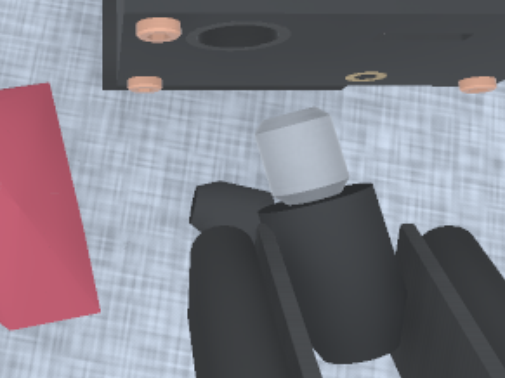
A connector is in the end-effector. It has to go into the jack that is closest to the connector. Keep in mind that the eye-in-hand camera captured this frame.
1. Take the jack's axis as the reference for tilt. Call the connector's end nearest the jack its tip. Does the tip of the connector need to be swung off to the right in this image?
Yes.

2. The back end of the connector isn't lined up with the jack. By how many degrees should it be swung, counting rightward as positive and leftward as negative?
-13°

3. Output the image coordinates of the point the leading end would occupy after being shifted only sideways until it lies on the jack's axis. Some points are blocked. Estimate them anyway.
(241, 107)

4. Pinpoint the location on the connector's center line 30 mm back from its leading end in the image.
(345, 298)

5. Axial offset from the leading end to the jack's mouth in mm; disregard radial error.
11.7 mm

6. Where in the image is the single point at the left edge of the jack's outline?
(196, 39)

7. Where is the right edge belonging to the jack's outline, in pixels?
(279, 34)

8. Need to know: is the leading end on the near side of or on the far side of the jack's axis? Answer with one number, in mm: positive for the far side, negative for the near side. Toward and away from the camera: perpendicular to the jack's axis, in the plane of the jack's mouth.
6.5

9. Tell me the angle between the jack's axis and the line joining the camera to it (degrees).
74°

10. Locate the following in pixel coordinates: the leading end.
(288, 113)

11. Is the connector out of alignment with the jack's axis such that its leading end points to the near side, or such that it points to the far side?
Near side

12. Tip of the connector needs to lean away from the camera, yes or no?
Yes

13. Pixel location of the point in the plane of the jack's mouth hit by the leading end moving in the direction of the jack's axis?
(283, 44)

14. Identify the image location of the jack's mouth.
(237, 36)
